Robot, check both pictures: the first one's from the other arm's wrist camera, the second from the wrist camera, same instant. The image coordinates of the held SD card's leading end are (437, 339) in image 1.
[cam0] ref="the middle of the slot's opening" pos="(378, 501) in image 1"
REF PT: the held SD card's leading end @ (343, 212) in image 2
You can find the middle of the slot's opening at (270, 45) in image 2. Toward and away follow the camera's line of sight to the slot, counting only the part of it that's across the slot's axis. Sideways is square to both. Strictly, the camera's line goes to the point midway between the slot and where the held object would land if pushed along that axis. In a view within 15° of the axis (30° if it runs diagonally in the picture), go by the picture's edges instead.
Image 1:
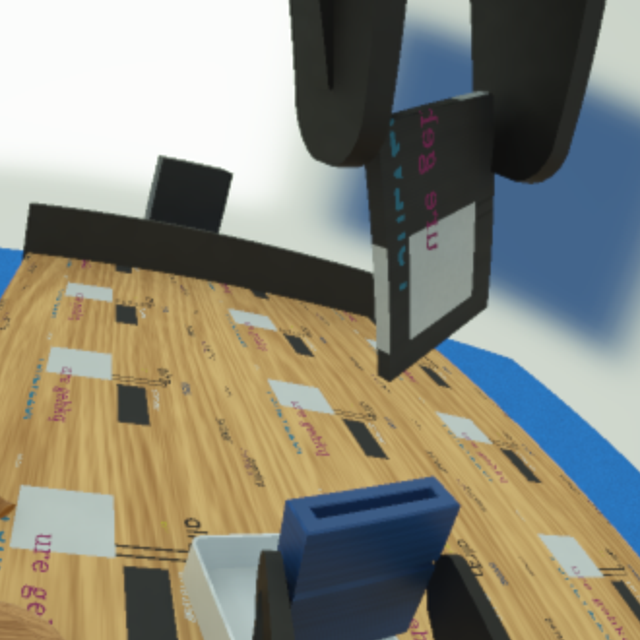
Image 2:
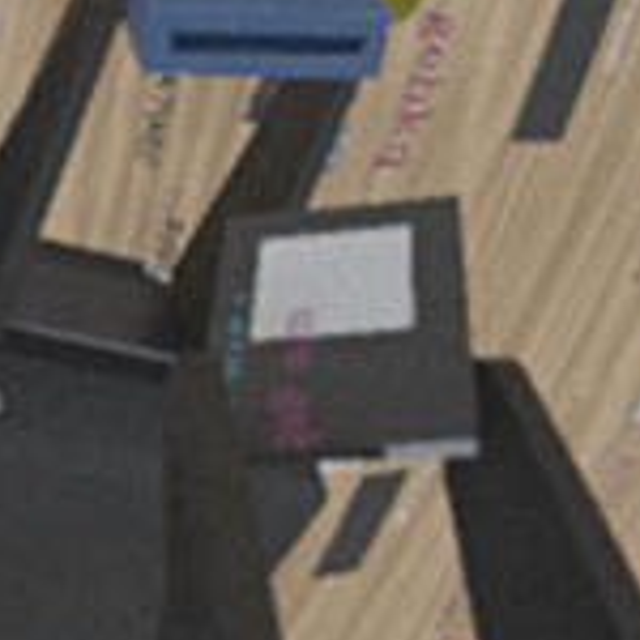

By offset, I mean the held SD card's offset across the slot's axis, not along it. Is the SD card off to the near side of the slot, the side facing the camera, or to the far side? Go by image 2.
far

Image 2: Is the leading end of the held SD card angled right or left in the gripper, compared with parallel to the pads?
right

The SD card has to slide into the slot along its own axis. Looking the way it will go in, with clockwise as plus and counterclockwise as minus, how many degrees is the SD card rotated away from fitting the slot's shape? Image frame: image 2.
-20°

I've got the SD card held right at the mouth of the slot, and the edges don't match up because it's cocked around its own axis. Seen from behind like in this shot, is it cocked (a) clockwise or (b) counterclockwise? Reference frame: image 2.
b

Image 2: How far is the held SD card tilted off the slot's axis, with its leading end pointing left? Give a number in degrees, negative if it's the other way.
-18

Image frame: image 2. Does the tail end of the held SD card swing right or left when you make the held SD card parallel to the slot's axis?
right

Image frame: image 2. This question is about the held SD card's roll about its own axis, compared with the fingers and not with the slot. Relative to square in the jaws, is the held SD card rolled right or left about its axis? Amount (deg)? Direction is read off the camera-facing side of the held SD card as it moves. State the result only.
left, 20°

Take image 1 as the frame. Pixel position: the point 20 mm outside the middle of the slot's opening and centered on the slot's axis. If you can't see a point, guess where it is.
(405, 396)

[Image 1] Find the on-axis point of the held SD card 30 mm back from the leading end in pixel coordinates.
(436, 121)

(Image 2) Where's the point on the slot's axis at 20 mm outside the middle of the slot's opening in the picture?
(317, 126)

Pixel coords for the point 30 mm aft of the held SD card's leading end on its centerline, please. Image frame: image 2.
(333, 438)

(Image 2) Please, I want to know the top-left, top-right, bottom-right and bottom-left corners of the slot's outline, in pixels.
(172, 32), (366, 37), (362, 57), (170, 53)

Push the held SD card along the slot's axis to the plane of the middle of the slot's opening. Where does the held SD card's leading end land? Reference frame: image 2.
(268, 73)

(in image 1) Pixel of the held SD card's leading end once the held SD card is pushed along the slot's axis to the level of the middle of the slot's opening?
(390, 515)

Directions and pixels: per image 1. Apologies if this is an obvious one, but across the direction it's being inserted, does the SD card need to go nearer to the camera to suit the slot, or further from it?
further

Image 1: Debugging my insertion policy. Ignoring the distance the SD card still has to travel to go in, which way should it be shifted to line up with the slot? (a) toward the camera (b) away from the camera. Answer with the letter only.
b
